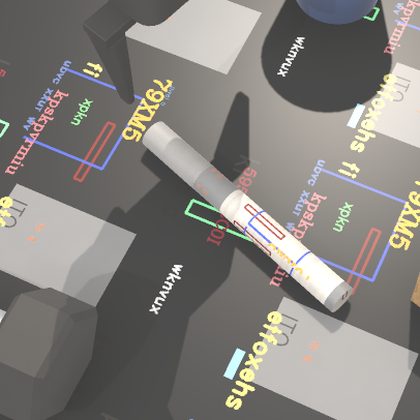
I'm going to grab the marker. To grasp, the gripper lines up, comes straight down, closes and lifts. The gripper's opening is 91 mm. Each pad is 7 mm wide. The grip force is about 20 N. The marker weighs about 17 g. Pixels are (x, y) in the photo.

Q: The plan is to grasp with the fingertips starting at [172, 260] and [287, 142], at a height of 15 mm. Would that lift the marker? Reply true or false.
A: false
